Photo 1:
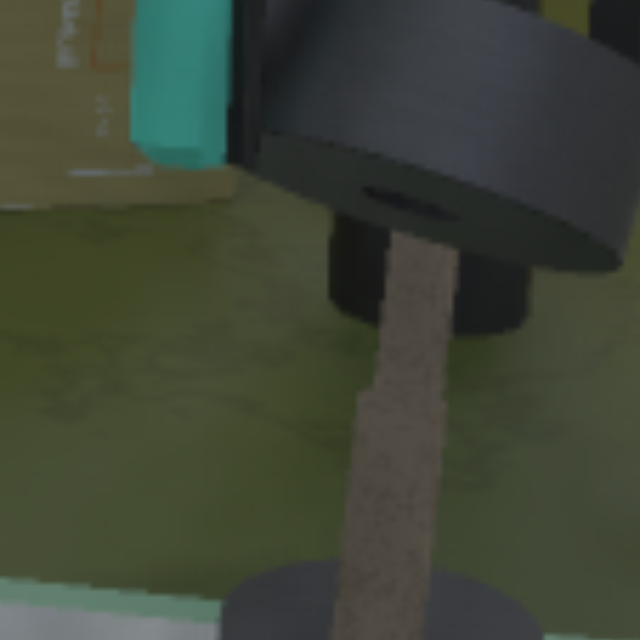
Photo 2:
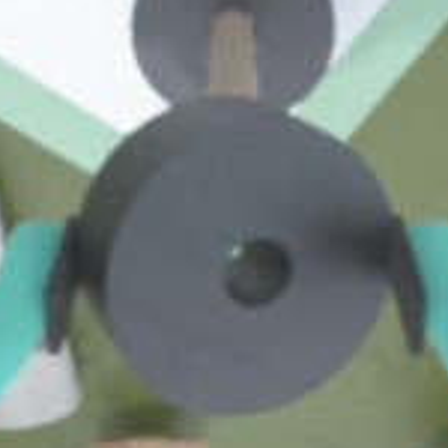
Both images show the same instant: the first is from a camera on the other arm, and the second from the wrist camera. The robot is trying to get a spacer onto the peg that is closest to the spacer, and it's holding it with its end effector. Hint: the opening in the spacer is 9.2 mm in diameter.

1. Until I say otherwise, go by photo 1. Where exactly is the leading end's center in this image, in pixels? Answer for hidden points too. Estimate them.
(410,205)
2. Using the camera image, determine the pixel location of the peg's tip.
(402,401)
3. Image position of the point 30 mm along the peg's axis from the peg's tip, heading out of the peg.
(439,73)
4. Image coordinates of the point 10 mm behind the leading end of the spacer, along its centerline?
(444,98)
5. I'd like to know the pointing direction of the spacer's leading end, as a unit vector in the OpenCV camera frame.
[-0.29, 0.91, -0.30]
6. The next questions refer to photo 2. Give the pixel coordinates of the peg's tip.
(232,160)
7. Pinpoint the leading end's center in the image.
(214,234)
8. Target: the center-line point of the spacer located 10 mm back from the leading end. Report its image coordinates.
(242,259)
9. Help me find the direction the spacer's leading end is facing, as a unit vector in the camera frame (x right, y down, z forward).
[-0.37, -0.27, 0.89]
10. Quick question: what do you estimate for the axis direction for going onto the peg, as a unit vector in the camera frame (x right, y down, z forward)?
[0.00, -0.50, 0.87]
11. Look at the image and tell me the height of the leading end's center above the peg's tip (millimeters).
18.5
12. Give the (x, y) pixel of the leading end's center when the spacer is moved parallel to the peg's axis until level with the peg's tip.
(216,168)
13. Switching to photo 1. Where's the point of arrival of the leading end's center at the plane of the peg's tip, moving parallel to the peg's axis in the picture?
(388,408)
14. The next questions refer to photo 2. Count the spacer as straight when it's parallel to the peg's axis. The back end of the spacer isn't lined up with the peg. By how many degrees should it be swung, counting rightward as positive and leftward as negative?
-22°
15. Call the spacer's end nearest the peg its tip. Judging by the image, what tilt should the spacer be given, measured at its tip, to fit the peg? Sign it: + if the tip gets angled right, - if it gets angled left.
22°
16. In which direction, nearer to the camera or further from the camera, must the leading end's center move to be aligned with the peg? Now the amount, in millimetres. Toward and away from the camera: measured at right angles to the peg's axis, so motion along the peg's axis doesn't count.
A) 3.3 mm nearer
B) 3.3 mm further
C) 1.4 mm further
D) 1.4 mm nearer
D
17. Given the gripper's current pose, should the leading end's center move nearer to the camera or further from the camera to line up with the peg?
Nearer
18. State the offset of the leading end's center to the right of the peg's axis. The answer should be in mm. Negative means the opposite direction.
-2.4
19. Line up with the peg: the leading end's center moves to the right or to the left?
Right
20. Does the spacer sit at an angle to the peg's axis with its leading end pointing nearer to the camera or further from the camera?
Further
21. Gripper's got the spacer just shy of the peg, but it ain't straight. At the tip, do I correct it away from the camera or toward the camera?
Toward
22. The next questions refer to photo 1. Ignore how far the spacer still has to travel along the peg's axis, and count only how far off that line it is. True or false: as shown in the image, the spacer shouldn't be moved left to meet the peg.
True
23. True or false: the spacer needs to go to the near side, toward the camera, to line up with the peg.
False
